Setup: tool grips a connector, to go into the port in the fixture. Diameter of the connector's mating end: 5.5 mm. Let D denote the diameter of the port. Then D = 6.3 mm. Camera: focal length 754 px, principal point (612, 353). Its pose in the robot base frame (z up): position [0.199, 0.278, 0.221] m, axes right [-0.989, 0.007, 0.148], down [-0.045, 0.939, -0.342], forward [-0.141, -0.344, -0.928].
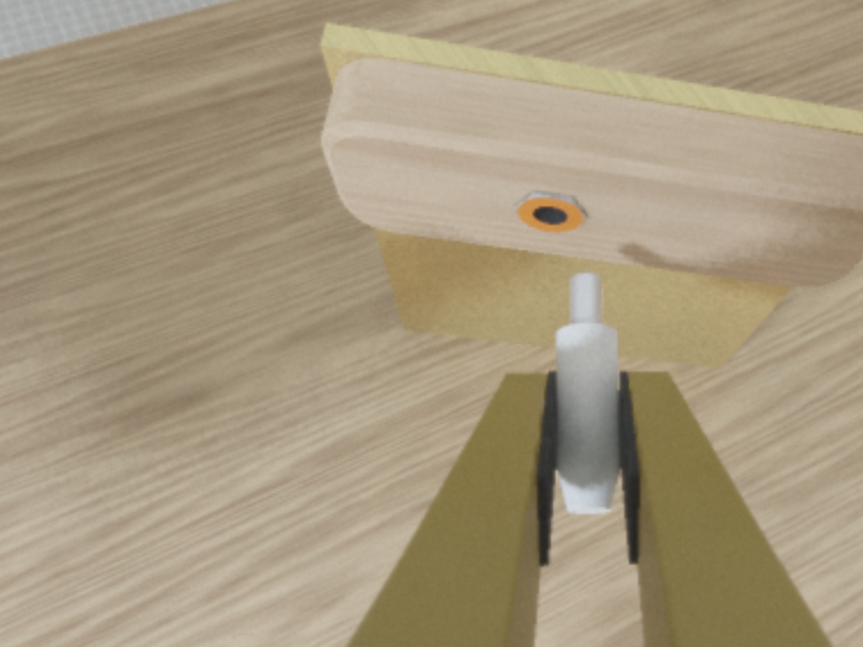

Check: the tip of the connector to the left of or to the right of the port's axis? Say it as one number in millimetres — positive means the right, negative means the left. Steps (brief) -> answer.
Tip at (586, 275), port at (550, 215)
Gap along the axis ≈ 9.3 mm
Pushed straight in, it lands at (590, 230)
Its miss has a component of 41.4 px to the right
Scale that way ≈ 5.61 px/mm
Offset = 41.4 / 5.61 = 7.4 mm
So: 7.4

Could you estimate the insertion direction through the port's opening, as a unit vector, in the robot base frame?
[-0.08, -1.00, 0.00]

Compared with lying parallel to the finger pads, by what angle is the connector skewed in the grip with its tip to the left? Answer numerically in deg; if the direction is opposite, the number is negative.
0

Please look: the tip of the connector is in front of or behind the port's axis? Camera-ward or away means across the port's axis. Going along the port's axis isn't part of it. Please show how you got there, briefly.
Tip at (586, 275), port at (550, 215)
Gap along the axis ≈ 9.3 mm
Pushed straight in, it lands at (590, 230)
Its miss has a component of 9.8 px away from the viewer
Scale that way ≈ 2.85 px/mm
Offset = 9.8 / 2.85 = 3.4 mm
So: Behind

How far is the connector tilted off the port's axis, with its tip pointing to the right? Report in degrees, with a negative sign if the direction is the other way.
-6

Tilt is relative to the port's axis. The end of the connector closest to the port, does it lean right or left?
It leans left.

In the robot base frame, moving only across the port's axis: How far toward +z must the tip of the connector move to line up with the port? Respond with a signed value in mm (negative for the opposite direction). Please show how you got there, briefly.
Move to the right ≈ -7.4 mm, along [-1.00, 0.08, 0.04]
Move away from the viewer ≈ -3.4 mm, along [-0.04, 0.00, -1.00]
z: -7.4 × 0.04 + -3.4 × -1.0 = 3.1 mm
So: 3.1

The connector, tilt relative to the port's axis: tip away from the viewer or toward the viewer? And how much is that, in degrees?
Toward, 1°

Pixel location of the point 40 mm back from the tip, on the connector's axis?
(589, 504)

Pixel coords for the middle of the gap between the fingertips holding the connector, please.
(588, 407)

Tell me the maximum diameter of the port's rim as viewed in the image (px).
35 px

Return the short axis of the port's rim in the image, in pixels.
18 px

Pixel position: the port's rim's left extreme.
(532, 213)

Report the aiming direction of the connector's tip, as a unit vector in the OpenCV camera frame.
[-0.02, -0.94, 0.33]

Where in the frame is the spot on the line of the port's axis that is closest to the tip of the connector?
(544, 262)

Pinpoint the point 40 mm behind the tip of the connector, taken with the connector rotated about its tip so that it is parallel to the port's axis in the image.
(564, 502)
